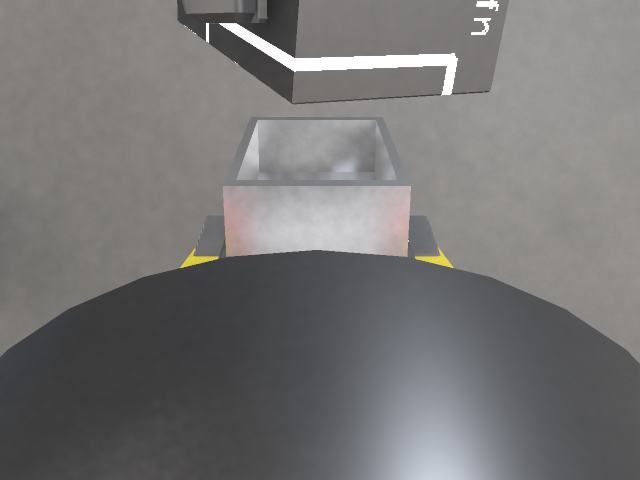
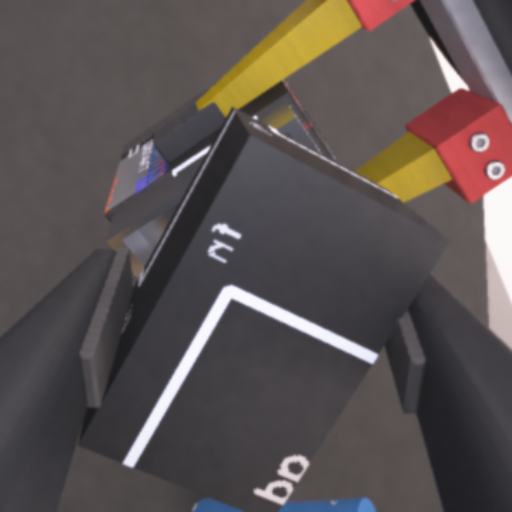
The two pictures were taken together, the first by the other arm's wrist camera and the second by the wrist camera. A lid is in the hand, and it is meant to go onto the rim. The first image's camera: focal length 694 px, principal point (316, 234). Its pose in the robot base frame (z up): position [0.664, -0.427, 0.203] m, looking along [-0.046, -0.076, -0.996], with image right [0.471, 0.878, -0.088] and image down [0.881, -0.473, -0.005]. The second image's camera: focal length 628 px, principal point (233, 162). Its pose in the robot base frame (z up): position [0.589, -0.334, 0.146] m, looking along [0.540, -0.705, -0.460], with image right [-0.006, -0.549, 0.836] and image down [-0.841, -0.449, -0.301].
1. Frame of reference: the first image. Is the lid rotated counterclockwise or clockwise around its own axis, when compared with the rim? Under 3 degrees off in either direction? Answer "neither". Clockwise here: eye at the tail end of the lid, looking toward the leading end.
counterclockwise
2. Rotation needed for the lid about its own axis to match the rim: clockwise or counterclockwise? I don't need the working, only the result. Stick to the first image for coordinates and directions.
clockwise
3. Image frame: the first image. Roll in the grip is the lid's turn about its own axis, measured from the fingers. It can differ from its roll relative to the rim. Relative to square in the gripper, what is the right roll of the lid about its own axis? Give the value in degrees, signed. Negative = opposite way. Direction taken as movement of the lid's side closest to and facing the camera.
-29
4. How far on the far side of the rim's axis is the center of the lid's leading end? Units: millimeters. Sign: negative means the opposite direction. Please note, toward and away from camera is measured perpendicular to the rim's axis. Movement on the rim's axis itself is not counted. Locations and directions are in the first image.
0.1
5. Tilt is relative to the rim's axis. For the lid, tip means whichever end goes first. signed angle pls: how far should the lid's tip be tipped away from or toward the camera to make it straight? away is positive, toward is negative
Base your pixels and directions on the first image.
-6°
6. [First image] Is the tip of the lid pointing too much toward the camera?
No
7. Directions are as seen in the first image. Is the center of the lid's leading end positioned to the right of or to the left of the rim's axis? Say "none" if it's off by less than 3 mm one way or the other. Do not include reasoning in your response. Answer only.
none
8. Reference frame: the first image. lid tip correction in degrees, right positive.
5
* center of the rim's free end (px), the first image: (316, 145)
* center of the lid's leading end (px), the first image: (316, 53)
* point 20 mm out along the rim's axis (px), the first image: (316, 23)
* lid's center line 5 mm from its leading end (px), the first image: (318, 22)
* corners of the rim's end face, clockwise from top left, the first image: (250, 117), (382, 117), (411, 185), (222, 185)
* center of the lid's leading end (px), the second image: (242, 270)
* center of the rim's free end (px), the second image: (236, 230)
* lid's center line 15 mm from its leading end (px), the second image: (252, 308)
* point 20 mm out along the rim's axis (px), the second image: (244, 283)
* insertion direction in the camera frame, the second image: [-0.06, -0.35, 0.93]
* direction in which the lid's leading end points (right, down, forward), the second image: [-0.09, -0.23, 0.97]
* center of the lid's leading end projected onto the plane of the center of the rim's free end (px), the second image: (236, 231)
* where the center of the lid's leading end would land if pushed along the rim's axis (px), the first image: (316, 145)
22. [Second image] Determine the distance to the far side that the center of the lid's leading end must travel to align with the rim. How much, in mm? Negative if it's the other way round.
-0.1
